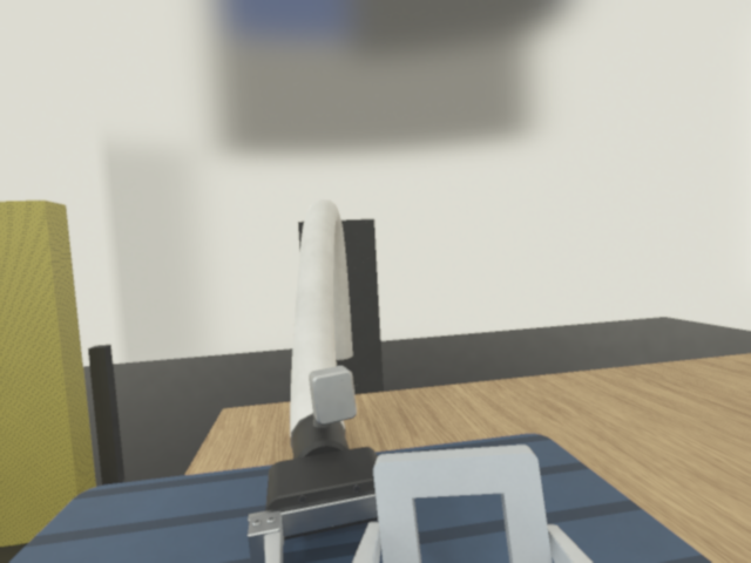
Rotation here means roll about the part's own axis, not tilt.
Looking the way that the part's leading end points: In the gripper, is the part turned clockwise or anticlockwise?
Anticlockwise
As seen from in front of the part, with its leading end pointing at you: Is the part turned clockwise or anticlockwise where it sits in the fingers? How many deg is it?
4 deg clockwise
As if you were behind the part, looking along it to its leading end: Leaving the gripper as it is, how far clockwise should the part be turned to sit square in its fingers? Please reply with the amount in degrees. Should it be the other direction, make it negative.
4
